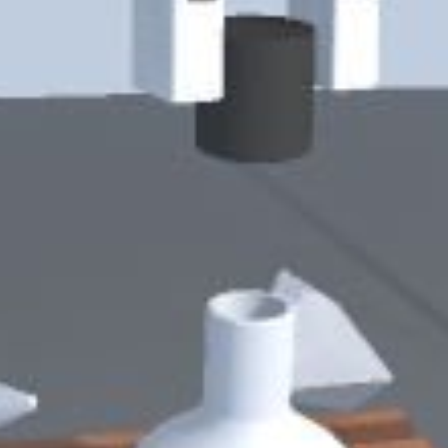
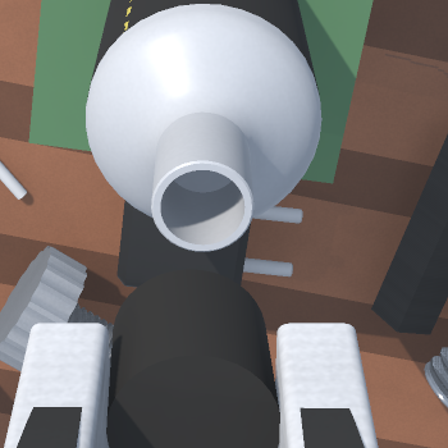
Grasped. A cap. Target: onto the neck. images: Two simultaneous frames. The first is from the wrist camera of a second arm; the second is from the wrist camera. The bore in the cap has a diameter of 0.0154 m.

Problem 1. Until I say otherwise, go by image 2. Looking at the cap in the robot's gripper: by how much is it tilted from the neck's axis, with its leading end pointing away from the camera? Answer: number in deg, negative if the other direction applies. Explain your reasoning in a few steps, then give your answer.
If it were straight, the cap would be seen about 34° from end-on
It's seen about 31° from end-on
Its tail end leans 34 - 31 = 3° towards the camera, so its leading end points away from the camera
So: 3
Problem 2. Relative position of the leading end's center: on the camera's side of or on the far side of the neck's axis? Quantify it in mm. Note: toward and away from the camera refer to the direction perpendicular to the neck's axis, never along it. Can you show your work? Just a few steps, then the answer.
Image 2: leading end at [189, 336], neck at [202, 208]
Image 1: leading end at [253, 145], neck at [251, 305]
Let g be the gap along the axis, d the offset away from image 2's camera, and s the offset to the right in image 2
s ≈ -1.5 mm
In image 2 it looks 16.1 mm out along the axis: 0.46 g + 0.89 d + 0.01 s = 16.1
In image 1 it looks 26.4 mm out along the axis: 0.93 g + 0.32 d - 0.17 s = 26.4
Solving: g = 26.6 mm, d = 4.4 mm
So: far side, 4.4 mm
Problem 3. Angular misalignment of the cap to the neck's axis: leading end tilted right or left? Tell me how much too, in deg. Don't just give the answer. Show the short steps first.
Leading end at [189, 336]
10 mm back along its center line: [191, 380]
If it were straight, that would be at [188, 383]
The difference has a component of 3.3 px right
At about 8.47 px/mm, that's 3.3 / 8.47 = 0.4 mm
Its tail end leans asin(0.4 / 10) = 2° that way, so its leading end points left
So: left, 2 degrees
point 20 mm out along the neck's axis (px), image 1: [256, 191]
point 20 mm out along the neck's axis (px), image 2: [202, 279]
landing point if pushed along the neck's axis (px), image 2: [191, 234]
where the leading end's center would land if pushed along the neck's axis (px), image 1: [247, 295]
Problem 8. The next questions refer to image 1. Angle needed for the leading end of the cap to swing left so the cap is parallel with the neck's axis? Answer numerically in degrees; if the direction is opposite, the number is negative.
1
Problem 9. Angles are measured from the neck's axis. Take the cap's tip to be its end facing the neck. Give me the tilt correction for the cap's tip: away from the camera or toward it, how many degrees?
Toward the camera, 3°
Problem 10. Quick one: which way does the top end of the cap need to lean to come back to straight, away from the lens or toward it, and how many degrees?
Away from the lens, 3°
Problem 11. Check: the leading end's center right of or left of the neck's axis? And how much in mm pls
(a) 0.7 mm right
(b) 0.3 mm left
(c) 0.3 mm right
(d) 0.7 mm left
d
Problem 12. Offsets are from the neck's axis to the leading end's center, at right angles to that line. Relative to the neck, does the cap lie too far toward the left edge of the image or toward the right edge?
It lies too far toward the left edge.
